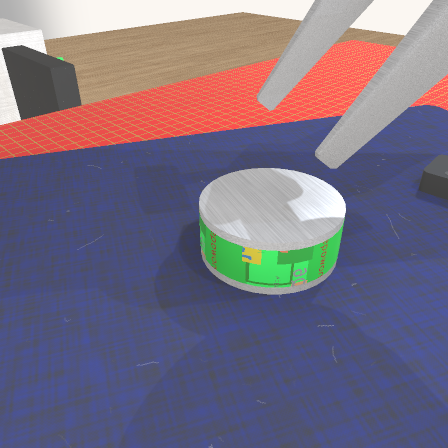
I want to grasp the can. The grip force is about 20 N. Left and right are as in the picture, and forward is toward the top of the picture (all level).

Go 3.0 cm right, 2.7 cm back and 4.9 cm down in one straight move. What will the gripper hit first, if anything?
Nothing
